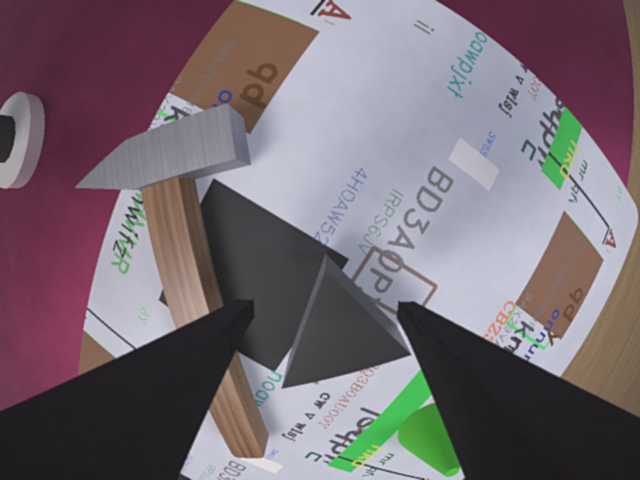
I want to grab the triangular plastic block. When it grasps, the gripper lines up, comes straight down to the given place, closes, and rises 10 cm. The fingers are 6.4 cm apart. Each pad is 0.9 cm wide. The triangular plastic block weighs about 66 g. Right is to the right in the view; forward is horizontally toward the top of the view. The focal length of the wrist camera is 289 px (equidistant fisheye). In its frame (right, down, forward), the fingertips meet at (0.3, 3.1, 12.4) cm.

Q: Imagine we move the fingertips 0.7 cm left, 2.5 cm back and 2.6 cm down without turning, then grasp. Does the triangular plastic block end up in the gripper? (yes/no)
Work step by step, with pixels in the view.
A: Open fingertips: (255, 330) and (369, 333)
Their height above the table: 1.7 cm
Way in: a finger hits the triangular plastic block at (376, 342).
Answer: no

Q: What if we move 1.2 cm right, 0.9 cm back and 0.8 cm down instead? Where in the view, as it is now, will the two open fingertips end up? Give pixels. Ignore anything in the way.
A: (283, 319) and (415, 319)

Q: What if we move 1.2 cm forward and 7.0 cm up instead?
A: (178, 371) and (470, 375)

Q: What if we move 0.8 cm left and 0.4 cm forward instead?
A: (236, 298) and (380, 301)
